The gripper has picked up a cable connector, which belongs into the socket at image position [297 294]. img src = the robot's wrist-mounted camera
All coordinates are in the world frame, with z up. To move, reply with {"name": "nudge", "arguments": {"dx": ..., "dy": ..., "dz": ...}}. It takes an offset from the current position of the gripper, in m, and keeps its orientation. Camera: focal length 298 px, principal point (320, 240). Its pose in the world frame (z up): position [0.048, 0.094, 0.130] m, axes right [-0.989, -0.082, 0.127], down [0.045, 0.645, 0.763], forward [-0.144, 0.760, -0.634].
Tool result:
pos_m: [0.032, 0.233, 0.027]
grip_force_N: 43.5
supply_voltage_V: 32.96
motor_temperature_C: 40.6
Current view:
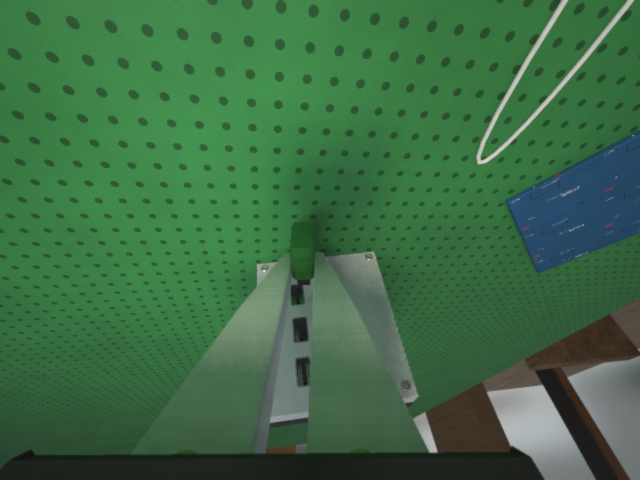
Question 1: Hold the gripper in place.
{"name": "nudge", "arguments": {"dx": 0.000, "dy": 0.000, "dz": 0.000}}

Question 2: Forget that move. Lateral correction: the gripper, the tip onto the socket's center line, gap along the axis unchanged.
{"name": "nudge", "arguments": {"dx": 0.006, "dy": 0.001, "dz": -0.004}}

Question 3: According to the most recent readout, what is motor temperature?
40.6 C
